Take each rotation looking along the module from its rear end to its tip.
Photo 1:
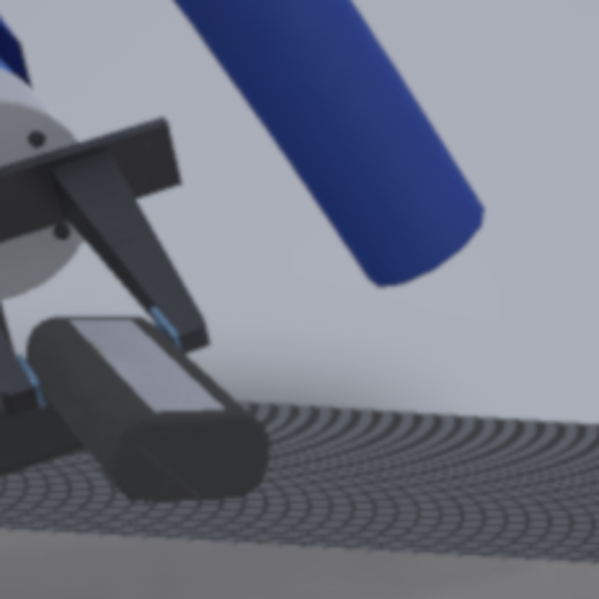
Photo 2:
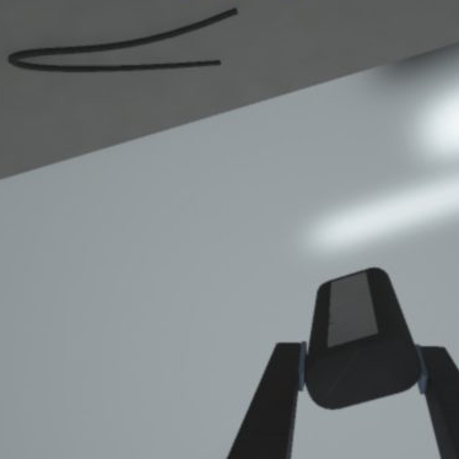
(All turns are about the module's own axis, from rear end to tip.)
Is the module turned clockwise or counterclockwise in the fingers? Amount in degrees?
19° counterclockwise
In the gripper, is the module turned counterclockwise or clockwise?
Counterclockwise
